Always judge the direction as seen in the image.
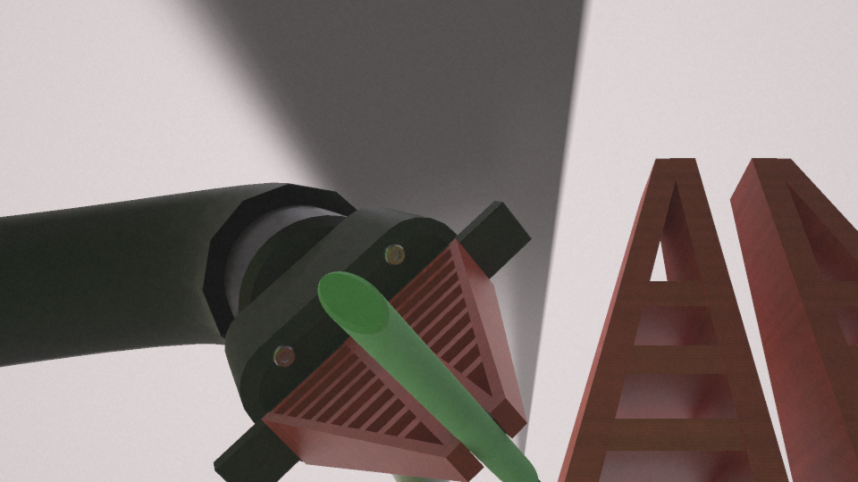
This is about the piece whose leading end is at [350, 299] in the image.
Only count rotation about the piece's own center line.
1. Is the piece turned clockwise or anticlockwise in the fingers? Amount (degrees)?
anticlockwise, 5°
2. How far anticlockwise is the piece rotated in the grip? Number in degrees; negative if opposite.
5
